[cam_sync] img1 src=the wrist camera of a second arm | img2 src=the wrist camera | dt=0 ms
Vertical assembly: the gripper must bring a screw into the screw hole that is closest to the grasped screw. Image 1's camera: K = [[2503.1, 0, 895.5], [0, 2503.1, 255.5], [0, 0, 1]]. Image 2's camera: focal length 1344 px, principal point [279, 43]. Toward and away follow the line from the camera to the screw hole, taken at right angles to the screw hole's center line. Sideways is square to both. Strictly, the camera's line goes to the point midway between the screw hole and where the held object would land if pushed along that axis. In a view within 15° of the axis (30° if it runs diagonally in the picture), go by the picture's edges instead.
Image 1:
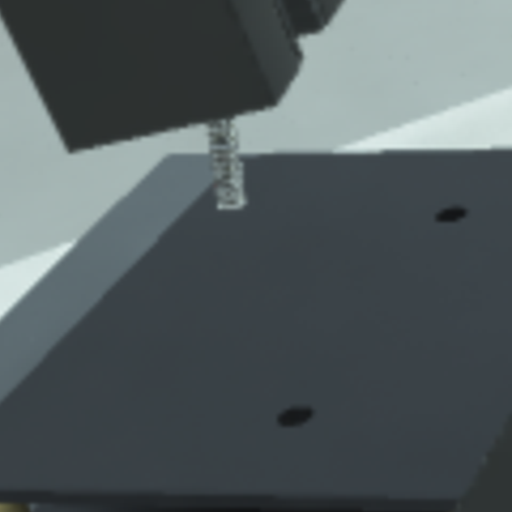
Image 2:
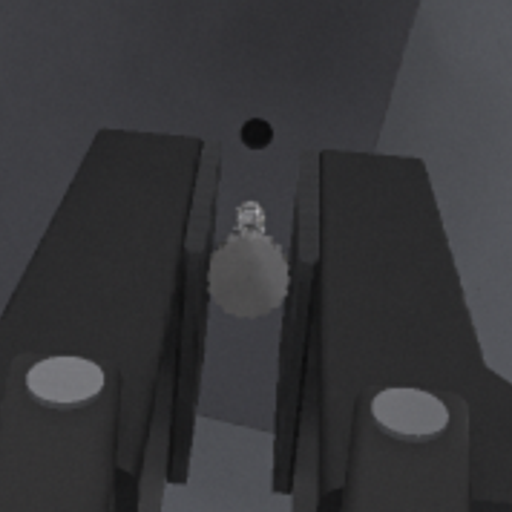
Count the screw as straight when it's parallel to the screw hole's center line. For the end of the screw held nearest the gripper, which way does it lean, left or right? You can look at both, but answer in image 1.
right
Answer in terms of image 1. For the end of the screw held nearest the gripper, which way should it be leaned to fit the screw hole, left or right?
left
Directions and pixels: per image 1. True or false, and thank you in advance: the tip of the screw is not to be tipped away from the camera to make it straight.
True
